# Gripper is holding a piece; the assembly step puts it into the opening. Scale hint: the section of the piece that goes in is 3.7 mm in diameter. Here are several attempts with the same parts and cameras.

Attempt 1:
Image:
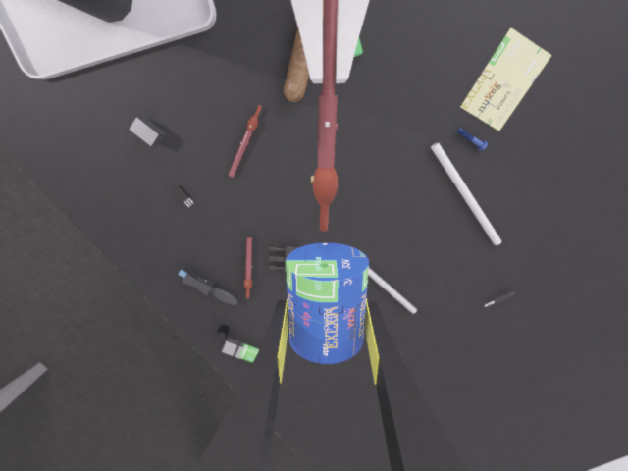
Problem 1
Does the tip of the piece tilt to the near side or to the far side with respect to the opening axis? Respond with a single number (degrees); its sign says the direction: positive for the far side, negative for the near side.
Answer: 8.5

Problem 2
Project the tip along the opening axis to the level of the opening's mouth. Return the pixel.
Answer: (323, 262)

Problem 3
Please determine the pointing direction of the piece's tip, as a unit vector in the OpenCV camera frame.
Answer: [-0.01, 0.86, 0.52]

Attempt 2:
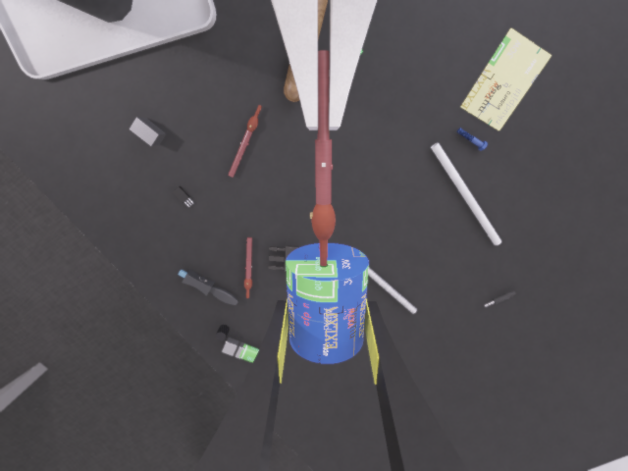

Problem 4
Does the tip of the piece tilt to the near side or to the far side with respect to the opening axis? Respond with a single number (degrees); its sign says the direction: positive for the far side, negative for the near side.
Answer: 0.0

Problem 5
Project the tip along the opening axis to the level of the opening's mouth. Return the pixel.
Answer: (323, 265)

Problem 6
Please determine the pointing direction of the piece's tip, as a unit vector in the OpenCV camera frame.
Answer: [0.01, 0.92, 0.38]

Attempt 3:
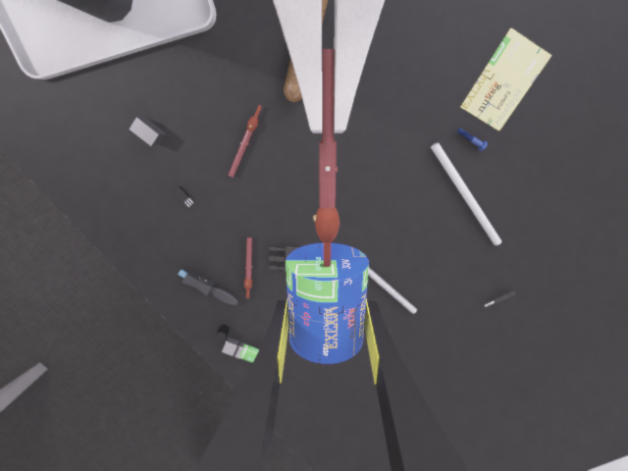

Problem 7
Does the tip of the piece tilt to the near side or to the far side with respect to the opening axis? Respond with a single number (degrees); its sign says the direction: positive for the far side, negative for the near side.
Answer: 5.1

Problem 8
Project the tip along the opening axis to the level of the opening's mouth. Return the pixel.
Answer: (327, 265)

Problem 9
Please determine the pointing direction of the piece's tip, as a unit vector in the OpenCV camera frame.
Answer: [0.01, 0.89, 0.46]

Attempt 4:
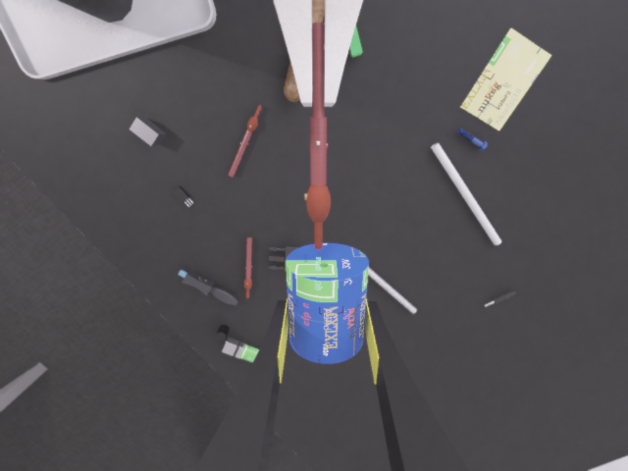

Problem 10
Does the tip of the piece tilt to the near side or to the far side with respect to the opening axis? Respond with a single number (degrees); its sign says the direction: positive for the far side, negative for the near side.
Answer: 0.0

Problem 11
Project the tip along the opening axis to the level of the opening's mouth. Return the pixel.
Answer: (318, 265)

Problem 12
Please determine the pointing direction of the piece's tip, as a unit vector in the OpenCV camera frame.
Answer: [0.01, 0.92, 0.38]

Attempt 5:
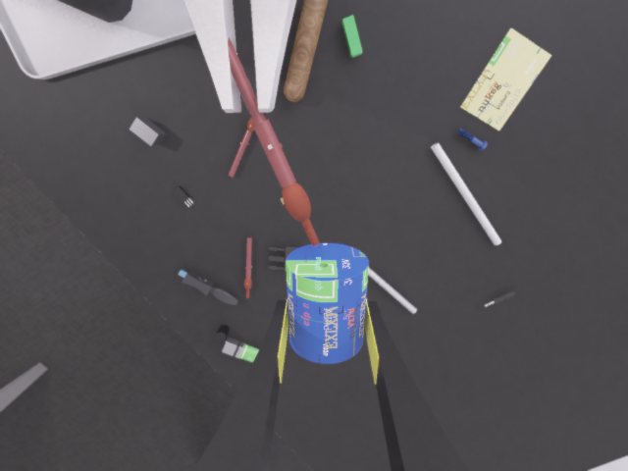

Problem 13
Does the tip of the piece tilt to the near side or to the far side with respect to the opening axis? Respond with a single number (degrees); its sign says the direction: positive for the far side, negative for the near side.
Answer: 1.7

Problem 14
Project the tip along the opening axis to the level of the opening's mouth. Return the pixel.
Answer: (316, 266)

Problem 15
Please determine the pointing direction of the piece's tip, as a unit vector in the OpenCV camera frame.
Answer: [0.38, 0.84, 0.38]

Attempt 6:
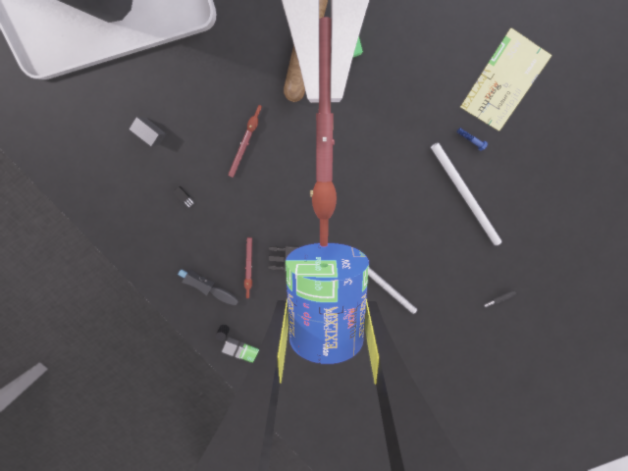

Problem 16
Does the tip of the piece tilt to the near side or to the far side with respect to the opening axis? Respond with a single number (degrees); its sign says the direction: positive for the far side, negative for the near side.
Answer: 0.0

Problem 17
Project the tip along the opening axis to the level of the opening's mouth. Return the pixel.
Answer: (323, 265)

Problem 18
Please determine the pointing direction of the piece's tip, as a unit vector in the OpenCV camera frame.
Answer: [0.01, 0.92, 0.38]

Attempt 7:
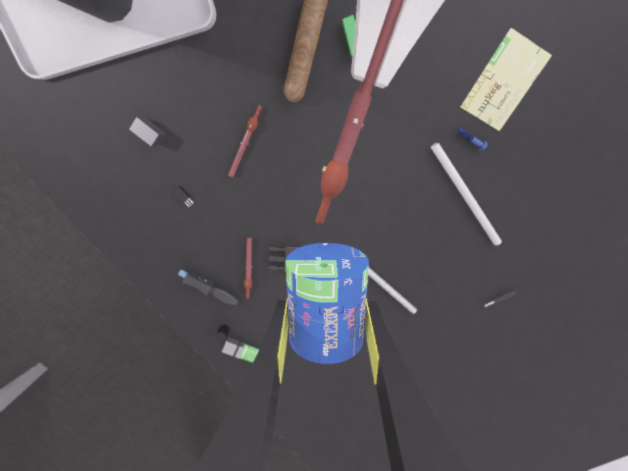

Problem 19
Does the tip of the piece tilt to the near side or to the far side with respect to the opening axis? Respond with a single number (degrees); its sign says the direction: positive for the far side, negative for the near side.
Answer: 7.5

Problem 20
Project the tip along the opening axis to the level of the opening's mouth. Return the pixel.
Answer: (319, 260)

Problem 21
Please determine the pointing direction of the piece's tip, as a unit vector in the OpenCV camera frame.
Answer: [-0.29, 0.83, 0.49]

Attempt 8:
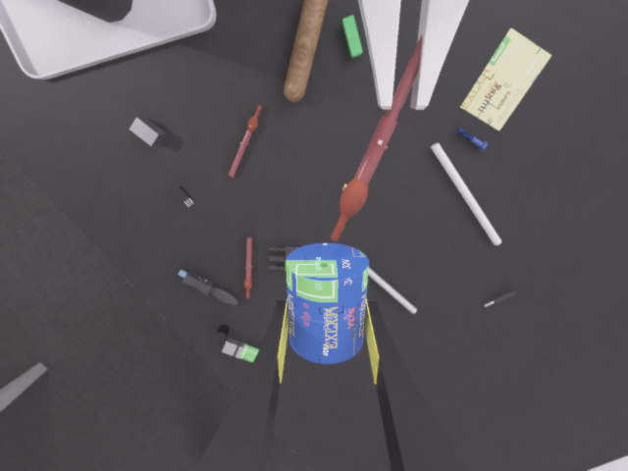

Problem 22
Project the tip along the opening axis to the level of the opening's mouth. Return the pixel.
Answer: (333, 262)

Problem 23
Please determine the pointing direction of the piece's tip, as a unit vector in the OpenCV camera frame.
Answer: [-0.37, 0.85, 0.37]
